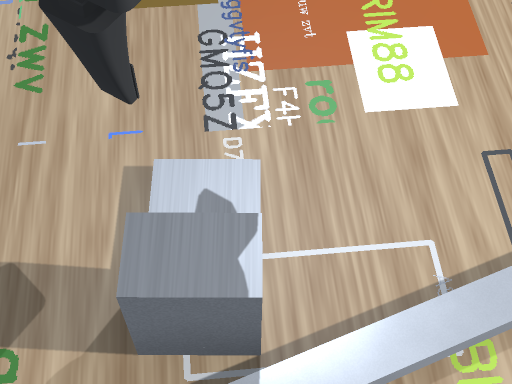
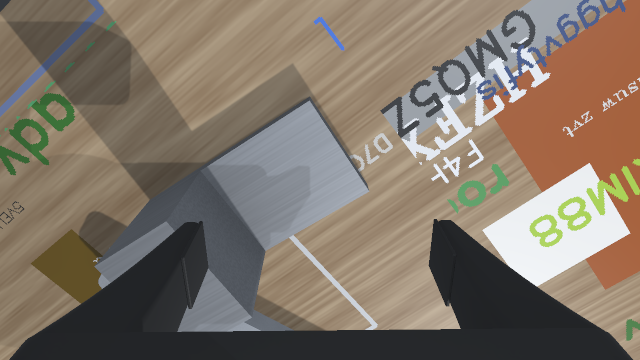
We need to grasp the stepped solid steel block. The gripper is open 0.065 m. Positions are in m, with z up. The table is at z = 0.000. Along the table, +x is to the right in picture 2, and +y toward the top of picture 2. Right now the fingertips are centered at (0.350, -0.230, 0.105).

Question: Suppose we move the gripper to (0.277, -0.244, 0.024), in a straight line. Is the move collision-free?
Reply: Yes

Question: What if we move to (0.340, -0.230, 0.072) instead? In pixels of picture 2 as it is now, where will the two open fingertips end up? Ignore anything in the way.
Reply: (201, 196) and (381, 194)

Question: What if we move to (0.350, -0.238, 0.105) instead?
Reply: (208, 267) and (428, 265)

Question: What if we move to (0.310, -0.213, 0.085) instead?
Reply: (89, 165) and (295, 163)

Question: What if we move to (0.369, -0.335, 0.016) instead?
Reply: (296, 319) and (408, 318)
